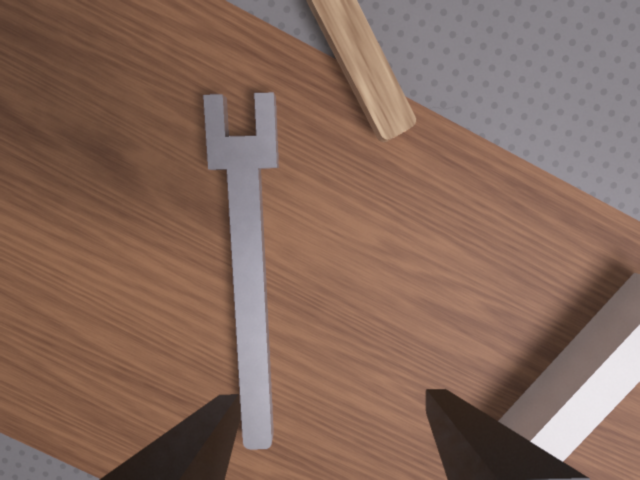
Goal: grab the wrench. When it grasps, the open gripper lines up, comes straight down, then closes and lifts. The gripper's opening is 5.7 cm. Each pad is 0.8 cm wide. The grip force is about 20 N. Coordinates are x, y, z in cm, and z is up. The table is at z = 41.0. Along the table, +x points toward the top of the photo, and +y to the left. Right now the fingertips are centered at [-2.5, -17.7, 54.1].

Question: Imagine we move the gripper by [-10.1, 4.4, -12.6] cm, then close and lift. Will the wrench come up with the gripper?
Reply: No
